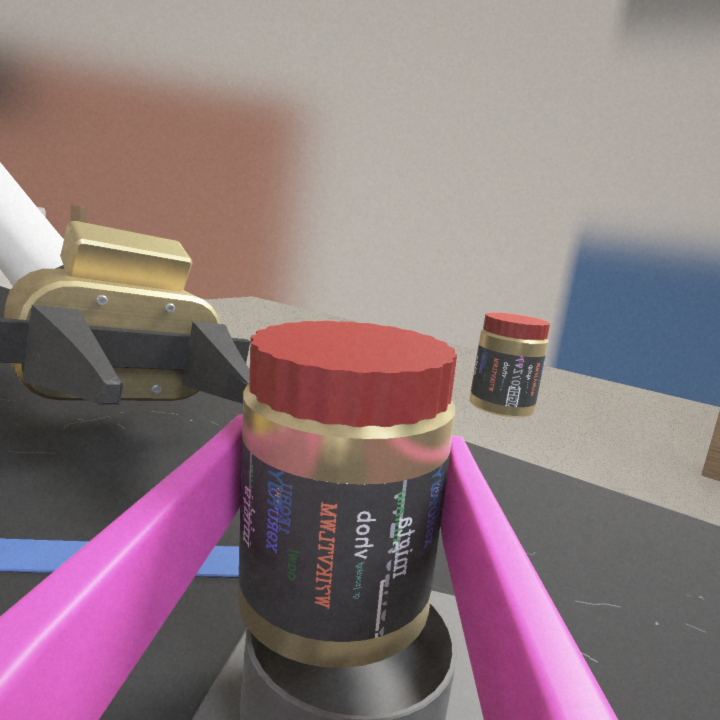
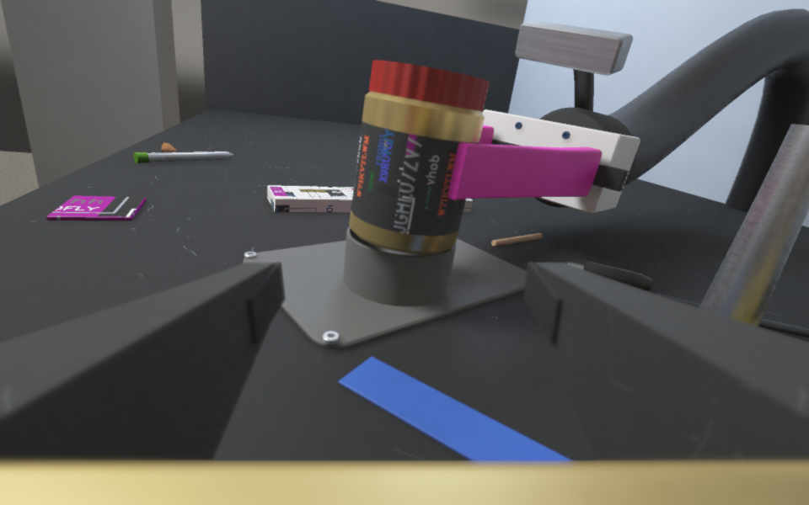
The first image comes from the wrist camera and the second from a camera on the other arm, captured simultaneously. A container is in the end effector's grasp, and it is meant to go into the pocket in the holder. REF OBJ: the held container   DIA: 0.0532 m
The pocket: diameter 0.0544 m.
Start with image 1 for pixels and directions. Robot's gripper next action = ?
Move the container 0.0061 m to the right and 0.0069 m nearer to the camera. Then slide it straight in.
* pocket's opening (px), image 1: (352,629)
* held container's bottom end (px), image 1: (334,598)
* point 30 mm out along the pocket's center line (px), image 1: (365,531)
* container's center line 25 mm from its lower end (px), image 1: (340,520)
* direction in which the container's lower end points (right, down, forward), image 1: [-0.08, 0.96, 0.27]
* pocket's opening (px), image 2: (401,235)
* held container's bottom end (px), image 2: (402,234)
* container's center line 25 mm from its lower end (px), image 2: (411,184)
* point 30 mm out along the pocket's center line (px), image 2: (409,178)
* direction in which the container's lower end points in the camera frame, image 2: [-0.17, 0.92, 0.36]
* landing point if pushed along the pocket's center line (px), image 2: (401,241)
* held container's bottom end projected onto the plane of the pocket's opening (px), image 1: (332,609)

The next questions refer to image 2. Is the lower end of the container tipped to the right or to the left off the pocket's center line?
left

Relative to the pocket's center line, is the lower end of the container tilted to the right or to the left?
left
